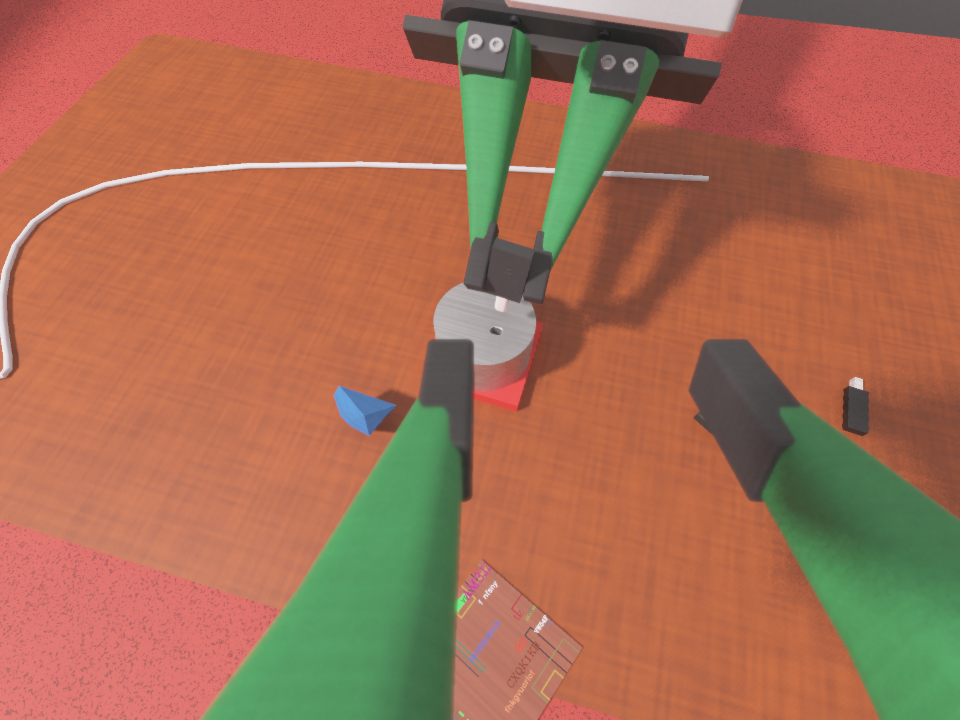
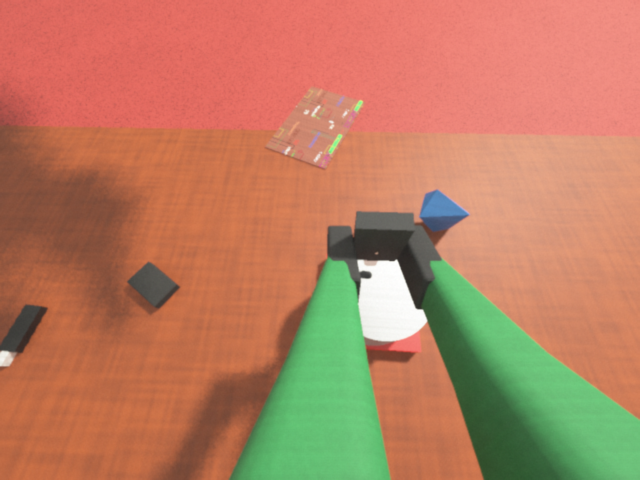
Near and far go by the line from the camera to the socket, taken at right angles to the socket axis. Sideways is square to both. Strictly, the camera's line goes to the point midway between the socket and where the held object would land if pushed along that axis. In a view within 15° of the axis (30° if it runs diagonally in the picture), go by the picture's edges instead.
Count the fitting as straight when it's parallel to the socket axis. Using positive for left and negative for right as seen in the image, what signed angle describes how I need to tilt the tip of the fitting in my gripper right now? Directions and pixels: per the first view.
-4.7°
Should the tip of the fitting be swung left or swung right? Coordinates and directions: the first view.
It should be swung right.
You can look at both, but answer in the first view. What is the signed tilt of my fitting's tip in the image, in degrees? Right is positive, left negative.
-4.7°
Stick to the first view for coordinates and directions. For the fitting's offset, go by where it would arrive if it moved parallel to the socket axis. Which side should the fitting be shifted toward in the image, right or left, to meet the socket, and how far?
Left, 1.2 mm
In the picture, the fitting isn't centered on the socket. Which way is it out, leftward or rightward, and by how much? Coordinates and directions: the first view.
Rightward, 1.2 mm
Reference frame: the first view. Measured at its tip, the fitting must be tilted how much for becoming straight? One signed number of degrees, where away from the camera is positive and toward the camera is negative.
+2.6°
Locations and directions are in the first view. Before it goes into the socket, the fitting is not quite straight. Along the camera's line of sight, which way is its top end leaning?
Away from the camera
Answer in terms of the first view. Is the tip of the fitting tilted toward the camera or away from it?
toward
